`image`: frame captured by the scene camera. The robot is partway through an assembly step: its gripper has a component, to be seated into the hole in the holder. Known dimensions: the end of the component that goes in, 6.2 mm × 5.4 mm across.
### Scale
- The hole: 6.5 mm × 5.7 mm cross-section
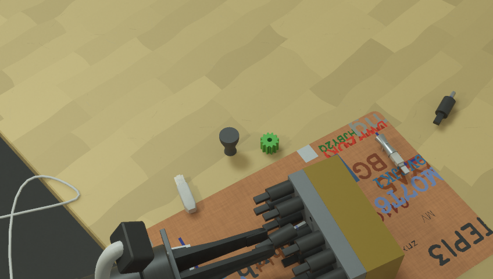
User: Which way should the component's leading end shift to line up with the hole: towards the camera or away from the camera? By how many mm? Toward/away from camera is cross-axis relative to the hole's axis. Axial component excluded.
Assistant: Can't tell exactly from this view: somewhere between 14 mm towards and 3 mm away. I'd look again from closer, or from another side.

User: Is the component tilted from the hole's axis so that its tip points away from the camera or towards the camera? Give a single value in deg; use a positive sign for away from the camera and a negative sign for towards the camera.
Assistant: 2

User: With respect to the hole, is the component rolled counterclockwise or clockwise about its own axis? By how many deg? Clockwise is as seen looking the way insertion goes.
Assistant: Unclear from this view: somewhere between 15° clockwise and 68° counterclockwise. A closer look or another angle would help.

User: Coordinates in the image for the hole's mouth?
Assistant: (311, 219)

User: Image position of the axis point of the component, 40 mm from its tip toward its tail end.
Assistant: (274, 239)

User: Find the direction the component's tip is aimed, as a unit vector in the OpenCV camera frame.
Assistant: [0.86, -0.42, 0.28]

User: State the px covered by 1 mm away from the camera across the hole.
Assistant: 0.2

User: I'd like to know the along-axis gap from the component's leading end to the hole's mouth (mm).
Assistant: 8 mm

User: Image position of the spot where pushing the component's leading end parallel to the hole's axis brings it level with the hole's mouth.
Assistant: (311, 220)

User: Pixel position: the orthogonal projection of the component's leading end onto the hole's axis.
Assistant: (304, 222)
